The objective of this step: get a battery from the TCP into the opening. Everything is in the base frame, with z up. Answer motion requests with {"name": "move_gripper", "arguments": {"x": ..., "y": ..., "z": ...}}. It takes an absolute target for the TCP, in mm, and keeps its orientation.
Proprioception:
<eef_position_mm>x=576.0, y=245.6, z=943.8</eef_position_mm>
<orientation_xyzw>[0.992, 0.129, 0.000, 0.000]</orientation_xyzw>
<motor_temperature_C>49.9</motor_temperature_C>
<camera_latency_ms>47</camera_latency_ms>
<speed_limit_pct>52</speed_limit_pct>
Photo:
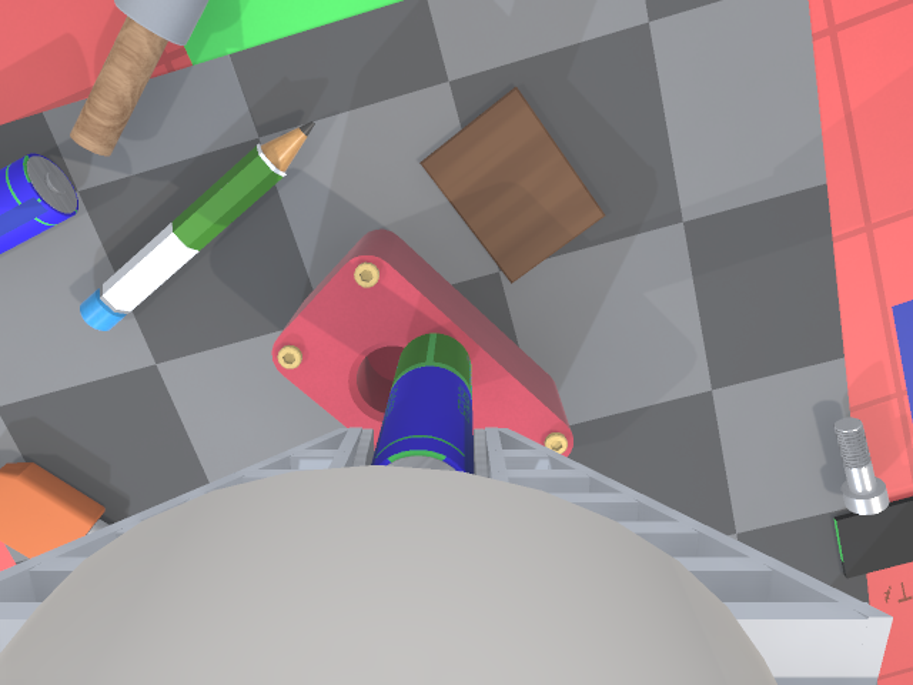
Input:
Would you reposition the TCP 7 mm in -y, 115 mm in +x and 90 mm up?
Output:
{"name": "move_gripper", "arguments": {"x": 691.0, "y": 238.6, "z": 1033.8}}
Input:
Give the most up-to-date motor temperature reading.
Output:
49.9 C
